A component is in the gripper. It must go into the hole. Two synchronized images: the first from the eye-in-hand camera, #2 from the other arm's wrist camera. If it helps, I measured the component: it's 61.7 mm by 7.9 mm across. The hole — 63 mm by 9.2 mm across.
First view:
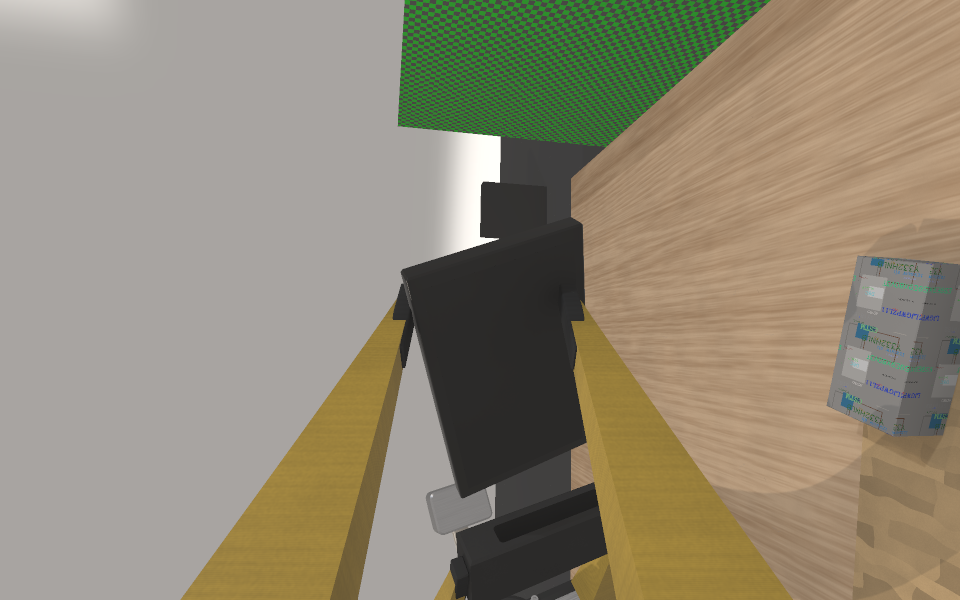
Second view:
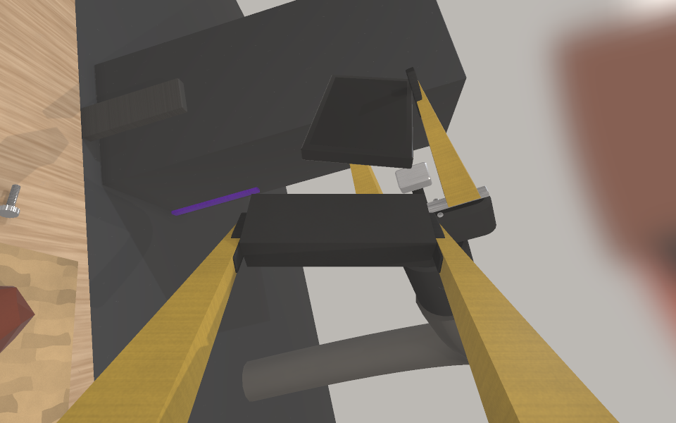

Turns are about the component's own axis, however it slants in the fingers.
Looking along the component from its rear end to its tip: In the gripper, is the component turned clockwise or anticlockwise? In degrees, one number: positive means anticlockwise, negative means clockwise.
24
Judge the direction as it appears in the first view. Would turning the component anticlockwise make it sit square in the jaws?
no
